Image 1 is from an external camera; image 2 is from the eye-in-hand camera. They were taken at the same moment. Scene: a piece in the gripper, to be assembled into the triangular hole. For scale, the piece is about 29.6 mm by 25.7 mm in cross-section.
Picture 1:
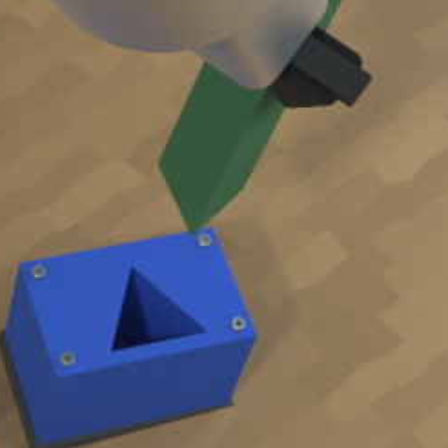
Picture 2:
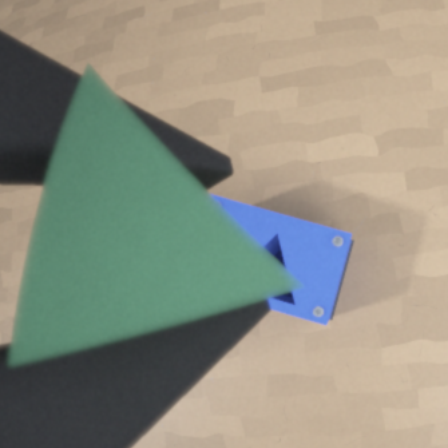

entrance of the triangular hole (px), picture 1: (150, 315)
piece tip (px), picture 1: (197, 196)
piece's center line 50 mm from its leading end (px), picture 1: (246, 98)
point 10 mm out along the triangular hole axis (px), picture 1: (155, 301)
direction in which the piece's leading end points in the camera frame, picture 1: [-0.24, 0.69, 0.68]
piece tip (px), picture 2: (246, 265)
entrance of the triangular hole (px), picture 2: (265, 274)
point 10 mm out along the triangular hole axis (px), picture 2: (261, 273)
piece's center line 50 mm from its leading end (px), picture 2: (224, 261)
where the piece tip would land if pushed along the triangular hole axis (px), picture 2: (277, 270)
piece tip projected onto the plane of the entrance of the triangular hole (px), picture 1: (160, 305)
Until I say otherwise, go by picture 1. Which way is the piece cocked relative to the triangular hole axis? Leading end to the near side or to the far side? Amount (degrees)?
near side, 5°
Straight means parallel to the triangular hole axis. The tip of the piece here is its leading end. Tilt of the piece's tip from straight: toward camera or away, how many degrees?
Toward, 5°
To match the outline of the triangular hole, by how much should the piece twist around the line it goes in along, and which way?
Clockwise, 33°.
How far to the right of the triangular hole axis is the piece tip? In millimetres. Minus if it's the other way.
2.3
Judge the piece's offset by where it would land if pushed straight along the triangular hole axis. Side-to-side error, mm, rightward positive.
2.3 mm
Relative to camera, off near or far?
Far
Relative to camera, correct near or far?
Near
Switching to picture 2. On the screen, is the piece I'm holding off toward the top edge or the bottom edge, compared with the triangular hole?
top
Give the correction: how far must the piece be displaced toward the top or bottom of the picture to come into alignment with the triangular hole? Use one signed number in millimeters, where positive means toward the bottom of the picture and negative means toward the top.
+1.8 mm
